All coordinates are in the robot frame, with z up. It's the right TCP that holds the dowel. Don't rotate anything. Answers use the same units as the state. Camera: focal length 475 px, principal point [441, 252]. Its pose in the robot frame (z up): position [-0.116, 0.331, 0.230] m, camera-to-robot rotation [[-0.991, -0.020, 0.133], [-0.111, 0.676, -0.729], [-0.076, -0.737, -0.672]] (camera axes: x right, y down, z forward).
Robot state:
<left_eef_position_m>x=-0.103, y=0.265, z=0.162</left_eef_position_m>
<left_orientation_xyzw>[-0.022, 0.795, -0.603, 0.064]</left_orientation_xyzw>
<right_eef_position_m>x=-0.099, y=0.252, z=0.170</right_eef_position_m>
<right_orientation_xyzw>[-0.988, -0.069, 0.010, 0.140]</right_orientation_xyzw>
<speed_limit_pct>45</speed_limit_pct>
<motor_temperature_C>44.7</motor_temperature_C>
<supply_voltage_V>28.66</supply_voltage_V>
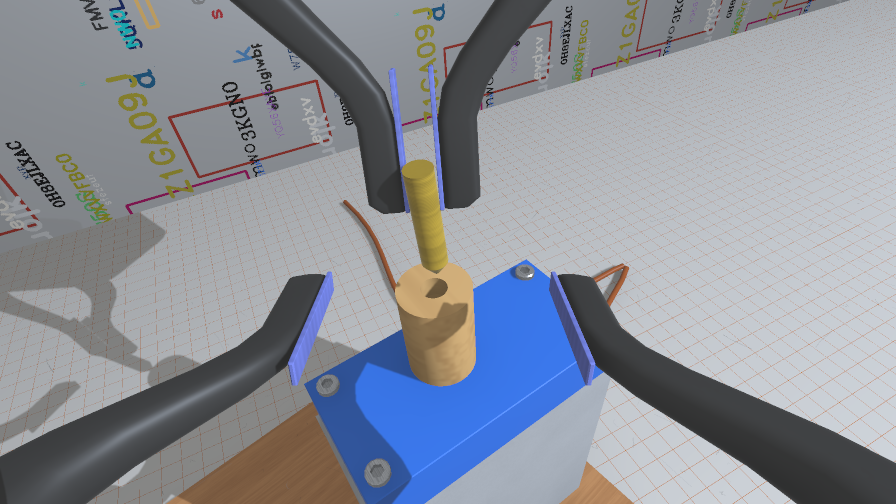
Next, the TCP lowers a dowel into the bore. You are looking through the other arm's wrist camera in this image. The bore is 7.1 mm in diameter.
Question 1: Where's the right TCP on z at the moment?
0.170 m
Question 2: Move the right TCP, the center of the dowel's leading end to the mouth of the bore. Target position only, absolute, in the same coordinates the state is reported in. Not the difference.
x=-0.097, y=0.249, z=0.161
